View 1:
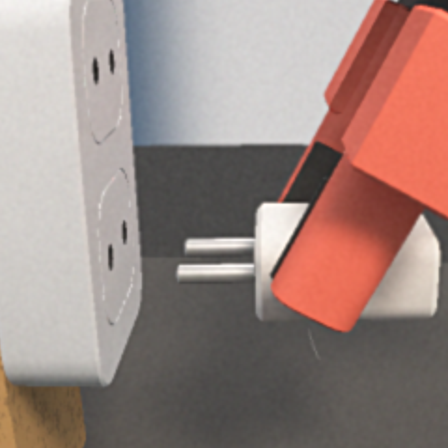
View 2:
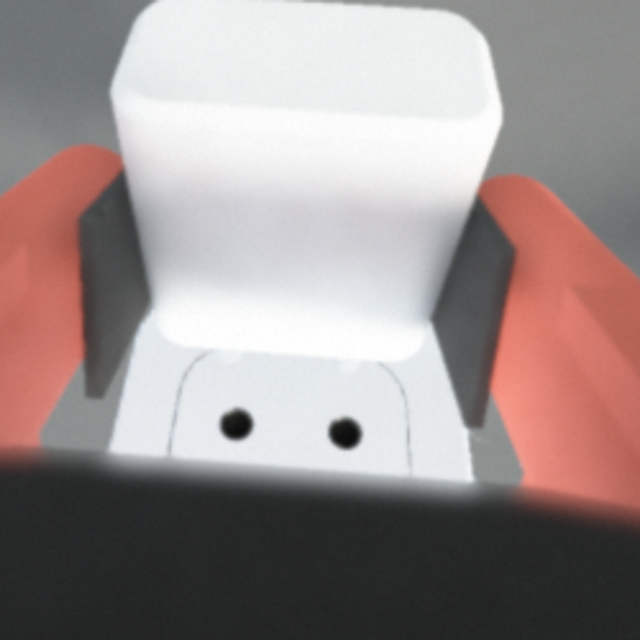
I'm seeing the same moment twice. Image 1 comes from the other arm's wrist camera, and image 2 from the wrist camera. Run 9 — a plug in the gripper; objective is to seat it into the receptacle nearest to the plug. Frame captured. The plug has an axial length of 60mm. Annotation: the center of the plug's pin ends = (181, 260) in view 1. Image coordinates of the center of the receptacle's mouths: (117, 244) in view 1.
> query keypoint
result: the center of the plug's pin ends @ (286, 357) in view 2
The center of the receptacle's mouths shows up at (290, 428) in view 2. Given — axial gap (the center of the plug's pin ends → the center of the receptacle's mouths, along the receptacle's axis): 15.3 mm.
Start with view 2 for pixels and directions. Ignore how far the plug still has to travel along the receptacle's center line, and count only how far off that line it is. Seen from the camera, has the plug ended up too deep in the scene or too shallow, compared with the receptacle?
Too deep

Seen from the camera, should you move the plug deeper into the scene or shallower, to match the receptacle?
Shallower

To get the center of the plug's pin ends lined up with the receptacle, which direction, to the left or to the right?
right

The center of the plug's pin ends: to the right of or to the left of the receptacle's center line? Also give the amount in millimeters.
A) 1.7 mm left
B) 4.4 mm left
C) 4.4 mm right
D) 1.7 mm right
A
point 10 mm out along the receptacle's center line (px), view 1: (158, 243)
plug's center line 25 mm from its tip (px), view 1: (283, 259)
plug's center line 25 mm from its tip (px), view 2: (293, 266)
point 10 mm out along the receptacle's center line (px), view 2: (293, 402)
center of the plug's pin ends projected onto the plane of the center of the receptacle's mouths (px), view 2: (283, 400)
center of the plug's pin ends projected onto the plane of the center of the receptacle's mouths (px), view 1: (120, 261)

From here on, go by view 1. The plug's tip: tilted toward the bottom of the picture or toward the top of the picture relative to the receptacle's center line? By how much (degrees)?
0°
